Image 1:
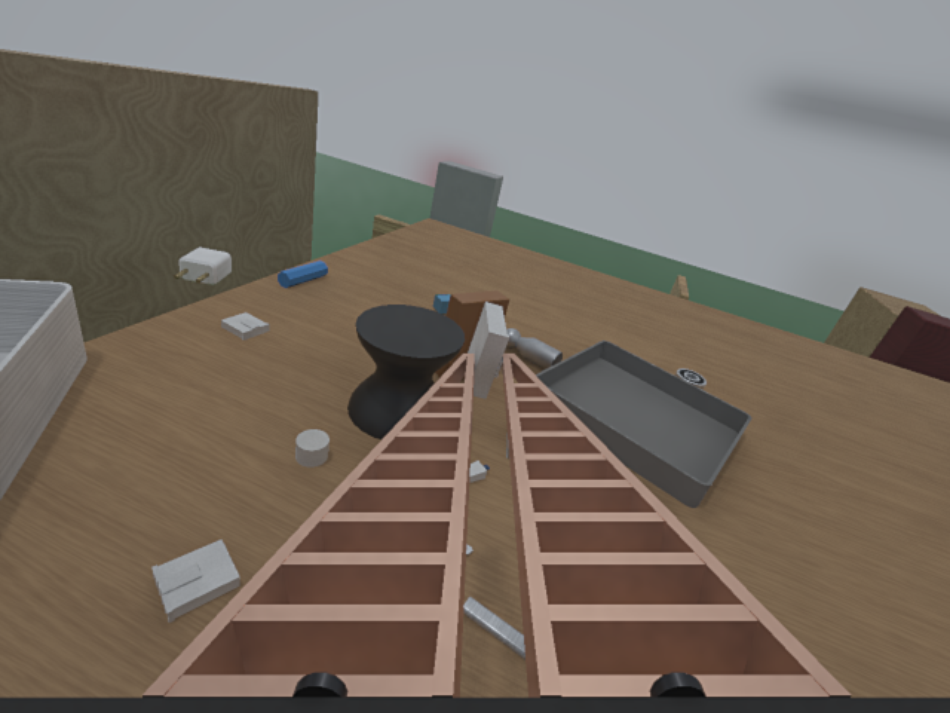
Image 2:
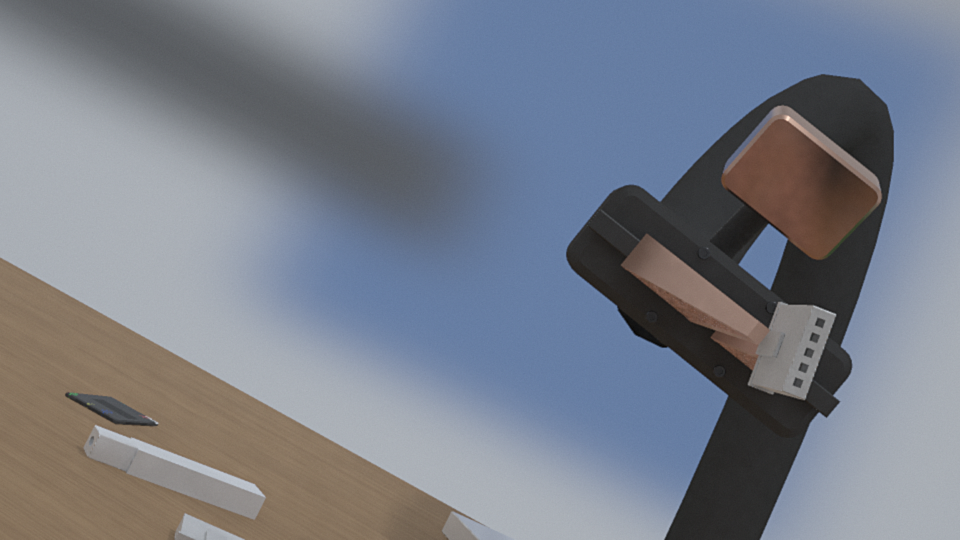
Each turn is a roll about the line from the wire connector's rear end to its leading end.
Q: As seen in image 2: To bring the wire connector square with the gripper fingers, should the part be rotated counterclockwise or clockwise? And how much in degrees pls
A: clockwise, 18°
